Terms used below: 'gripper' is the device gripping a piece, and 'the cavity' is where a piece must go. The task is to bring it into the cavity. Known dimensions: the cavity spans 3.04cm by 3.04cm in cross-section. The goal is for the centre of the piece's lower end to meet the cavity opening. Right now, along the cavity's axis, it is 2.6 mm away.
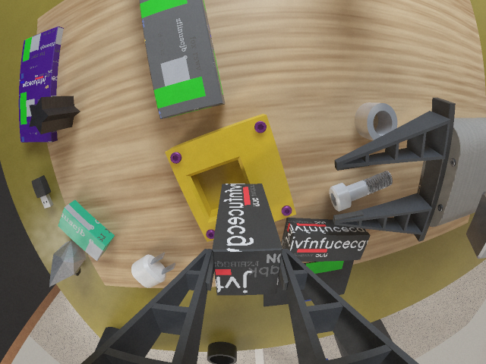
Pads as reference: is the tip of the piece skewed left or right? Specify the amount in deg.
2° left
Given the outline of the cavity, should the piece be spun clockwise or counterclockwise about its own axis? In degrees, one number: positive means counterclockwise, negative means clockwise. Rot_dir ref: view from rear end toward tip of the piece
+19
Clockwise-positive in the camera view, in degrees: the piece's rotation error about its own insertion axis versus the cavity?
19°
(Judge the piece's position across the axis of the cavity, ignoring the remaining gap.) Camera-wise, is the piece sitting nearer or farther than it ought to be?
farther
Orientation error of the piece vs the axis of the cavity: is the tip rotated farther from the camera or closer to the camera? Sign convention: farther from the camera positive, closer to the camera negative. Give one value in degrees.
0
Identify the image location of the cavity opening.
(222, 191)
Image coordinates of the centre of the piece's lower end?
(242, 201)
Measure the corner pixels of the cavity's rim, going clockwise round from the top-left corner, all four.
(190, 177), (237, 160), (254, 205), (209, 219)
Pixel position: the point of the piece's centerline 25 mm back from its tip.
(243, 222)
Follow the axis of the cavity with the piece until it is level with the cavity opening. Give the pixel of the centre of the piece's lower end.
(242, 199)
